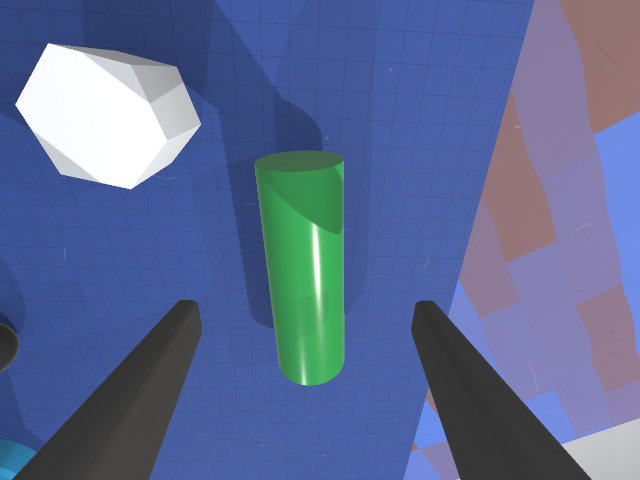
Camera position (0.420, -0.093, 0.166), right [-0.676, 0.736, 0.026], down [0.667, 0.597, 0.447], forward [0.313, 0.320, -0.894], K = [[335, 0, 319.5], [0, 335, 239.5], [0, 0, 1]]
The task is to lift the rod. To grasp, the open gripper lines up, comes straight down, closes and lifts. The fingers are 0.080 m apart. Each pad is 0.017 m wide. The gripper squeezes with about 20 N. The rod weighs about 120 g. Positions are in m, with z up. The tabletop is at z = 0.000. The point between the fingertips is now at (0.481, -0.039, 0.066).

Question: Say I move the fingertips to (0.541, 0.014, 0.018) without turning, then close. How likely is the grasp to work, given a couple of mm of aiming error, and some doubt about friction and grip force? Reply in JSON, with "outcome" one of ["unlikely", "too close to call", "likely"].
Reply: {"outcome": "unlikely"}

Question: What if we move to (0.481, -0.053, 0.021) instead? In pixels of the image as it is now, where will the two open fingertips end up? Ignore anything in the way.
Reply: (202, 239) and (369, 241)

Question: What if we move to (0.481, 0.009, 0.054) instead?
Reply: (299, 355) and (474, 354)

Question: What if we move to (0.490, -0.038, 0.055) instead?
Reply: (198, 312) and (391, 313)

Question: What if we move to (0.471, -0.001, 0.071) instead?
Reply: (296, 360) and (500, 360)
